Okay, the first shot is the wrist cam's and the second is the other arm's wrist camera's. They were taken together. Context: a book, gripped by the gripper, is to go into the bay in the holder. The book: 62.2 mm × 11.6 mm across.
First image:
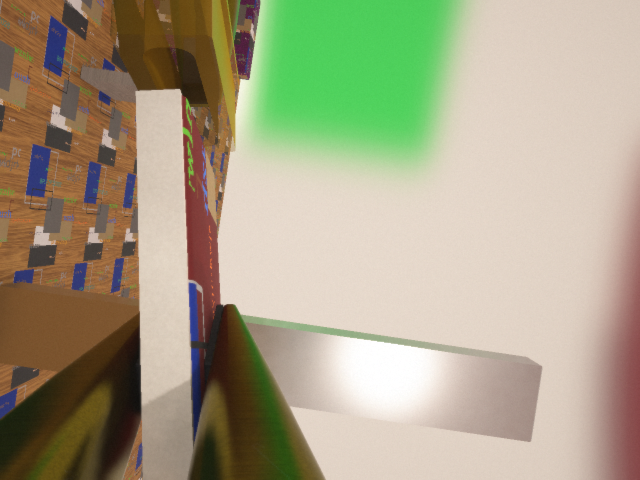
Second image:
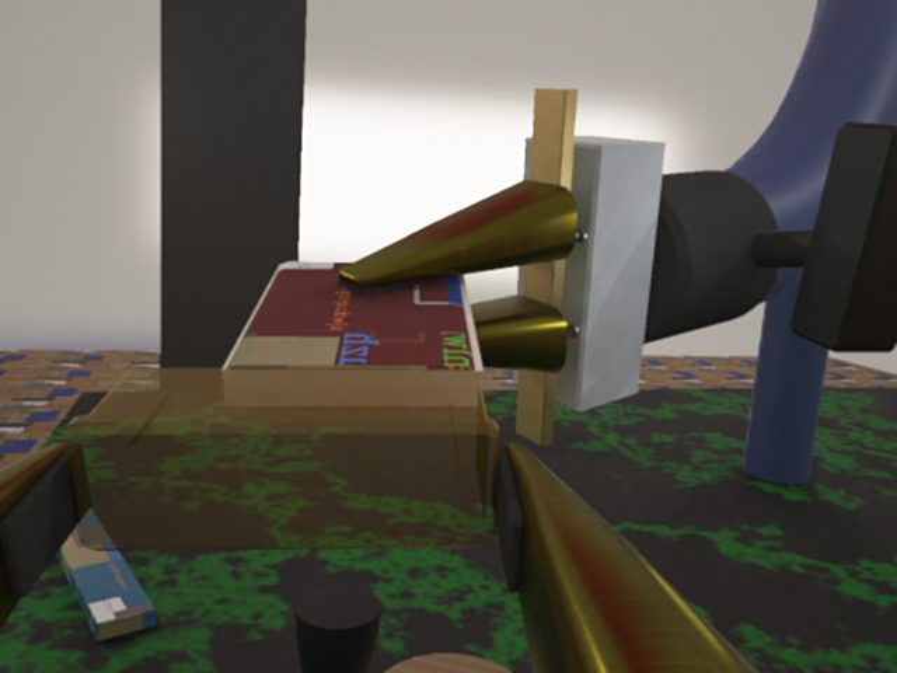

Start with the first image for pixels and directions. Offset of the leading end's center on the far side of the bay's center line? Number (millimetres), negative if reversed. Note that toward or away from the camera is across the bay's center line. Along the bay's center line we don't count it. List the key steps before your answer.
The first image: leading end at [182, 143], bay at [186, 106]
The second image: leading end at [351, 388], bay at [307, 418]
Let g be the gap along the axis, d the offset away from the first image's camera, and s the offset to the right in the first image
s ≈ -1.2 mm
In the first image it looks 10.1 mm out along the axis: 0.9 g + 0.43 d = 10.1
In the second image it looks 8.0 mm across the axis (right is positive): -0.89 d - 0.45 s = 8.0
Solving: g = 15.2 mm, d = -8.4 mm
So: -8.4
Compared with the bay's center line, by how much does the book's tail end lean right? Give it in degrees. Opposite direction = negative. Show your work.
Leading end at [182, 143]
50 mm back along its center line: [188, 324]
If it were straight, that would be at [180, 324]
The difference has a component of 8.7 px right
At about 3.97 px/mm, that's 8.7 / 3.97 = 2.2 mm
Its tail end leans asin(2.2 / 50) = 3° that way, so its leading end points left
So: +3
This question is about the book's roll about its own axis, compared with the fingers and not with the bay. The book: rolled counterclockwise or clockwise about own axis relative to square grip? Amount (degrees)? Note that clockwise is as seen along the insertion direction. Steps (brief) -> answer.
Across its leading end, its midline runs from [162, 144] to [201, 142]
Square in the fingers, that would run from [162, 144] to [201, 142]
So it's rolled about 0°
So: 0°
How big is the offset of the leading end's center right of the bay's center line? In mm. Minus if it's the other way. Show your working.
Leading end at [182, 143], bay at [186, 106]
Gap along the axis ≈ 15.3 mm
Pushed straight in, it lands at [182, 93]
Its miss has a component of 4.2 px left
Scale that way ≈ 3.53 px/mm
Offset = 4.2 / 3.53 = 1.2 mm
So: -1.2
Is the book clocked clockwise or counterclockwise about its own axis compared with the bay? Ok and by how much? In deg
0°
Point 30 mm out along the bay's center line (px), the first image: [186, 202]
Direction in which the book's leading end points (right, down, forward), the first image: [-0.09, -0.98, 0.20]
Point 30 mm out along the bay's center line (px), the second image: [323, 365]
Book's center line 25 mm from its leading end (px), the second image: [358, 346]
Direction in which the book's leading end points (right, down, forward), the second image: [0.04, 0.39, -0.92]
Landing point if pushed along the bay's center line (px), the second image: [346, 417]
